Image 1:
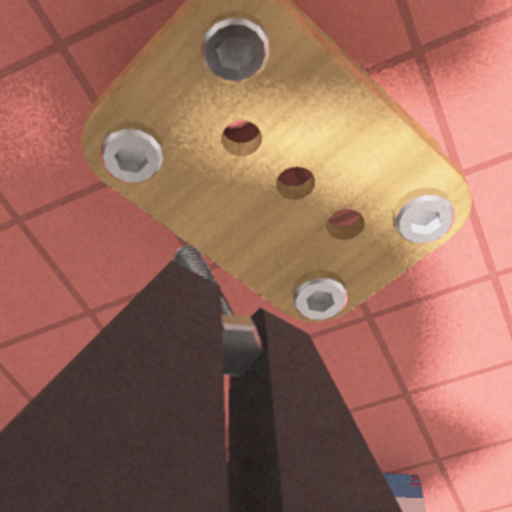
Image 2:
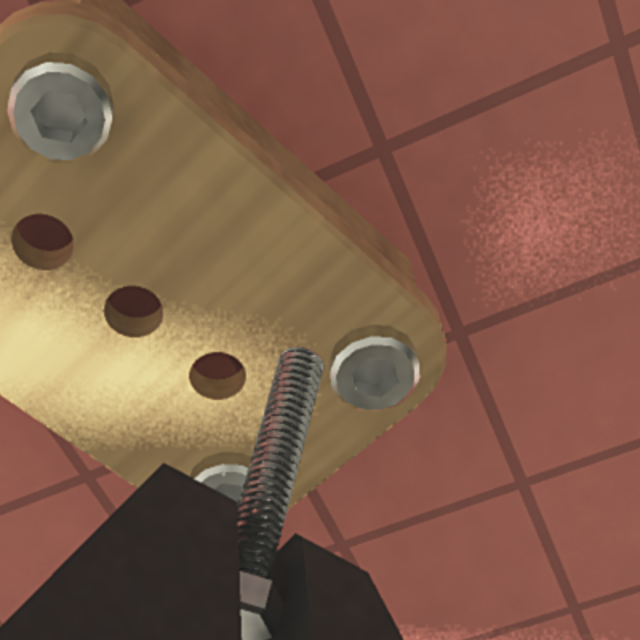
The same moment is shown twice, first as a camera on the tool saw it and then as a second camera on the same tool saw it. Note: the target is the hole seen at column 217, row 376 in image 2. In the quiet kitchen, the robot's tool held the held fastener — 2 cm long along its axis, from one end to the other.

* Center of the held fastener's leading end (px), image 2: (301, 361)
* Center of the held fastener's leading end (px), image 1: (187, 257)
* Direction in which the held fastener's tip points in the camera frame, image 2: [0.23, -0.83, 0.52]
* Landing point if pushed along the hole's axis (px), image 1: (189, 202)
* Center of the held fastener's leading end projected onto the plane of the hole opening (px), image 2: (296, 281)
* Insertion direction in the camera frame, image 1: [0.01, -0.68, 0.73]
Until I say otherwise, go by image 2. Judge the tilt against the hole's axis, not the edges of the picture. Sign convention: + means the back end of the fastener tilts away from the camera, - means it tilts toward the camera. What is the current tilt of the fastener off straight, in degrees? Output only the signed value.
+14.4
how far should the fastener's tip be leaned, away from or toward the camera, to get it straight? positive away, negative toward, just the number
+14.4°
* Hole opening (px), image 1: (241, 138)
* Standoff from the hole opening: 10 mm
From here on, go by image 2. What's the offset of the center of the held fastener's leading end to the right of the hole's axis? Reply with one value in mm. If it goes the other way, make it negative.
6
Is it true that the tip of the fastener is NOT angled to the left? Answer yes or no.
yes
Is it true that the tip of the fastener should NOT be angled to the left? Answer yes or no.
no
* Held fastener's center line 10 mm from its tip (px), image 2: (268, 486)
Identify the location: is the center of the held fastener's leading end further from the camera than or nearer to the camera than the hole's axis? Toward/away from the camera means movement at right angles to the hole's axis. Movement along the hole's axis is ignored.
Nearer
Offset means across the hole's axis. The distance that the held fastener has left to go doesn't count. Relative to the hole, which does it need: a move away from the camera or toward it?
away
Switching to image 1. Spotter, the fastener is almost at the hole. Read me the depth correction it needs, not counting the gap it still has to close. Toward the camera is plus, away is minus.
+8 mm
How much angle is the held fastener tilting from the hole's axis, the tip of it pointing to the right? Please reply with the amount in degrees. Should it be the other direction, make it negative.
-12.7
